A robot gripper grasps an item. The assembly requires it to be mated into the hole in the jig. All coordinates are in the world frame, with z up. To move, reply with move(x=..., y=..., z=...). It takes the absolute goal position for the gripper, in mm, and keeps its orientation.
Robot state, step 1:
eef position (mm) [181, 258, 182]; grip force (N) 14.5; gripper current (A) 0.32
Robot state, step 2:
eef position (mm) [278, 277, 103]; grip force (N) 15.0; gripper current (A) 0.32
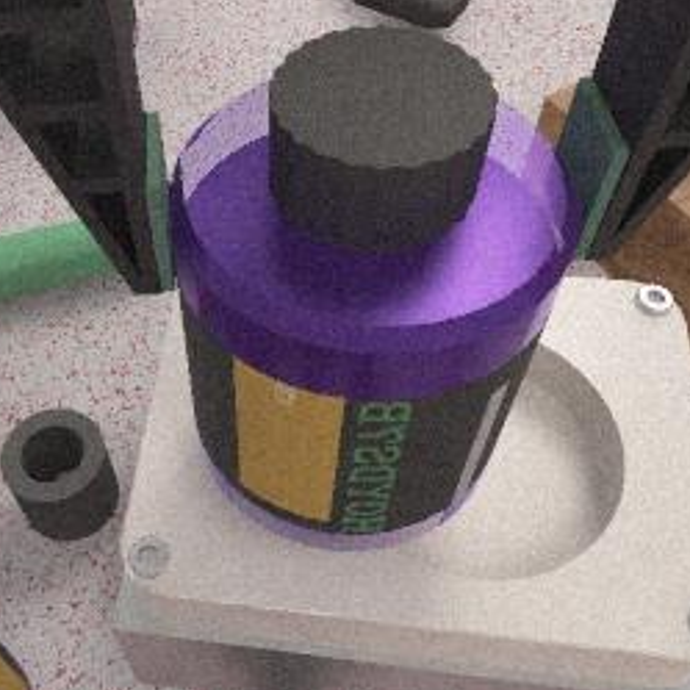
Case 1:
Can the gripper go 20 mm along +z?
move(x=278, y=277, z=123)
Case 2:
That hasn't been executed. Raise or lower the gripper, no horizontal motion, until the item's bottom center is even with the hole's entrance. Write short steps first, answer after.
Now at [278, 277, 103]
Move by [0, 0, -8]
x: 278 + 0 = 278
y: 277 + 0 = 277
z: 103 - 8 = 95
Final answer: move(x=278, y=277, z=95)
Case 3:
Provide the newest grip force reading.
15.0 N
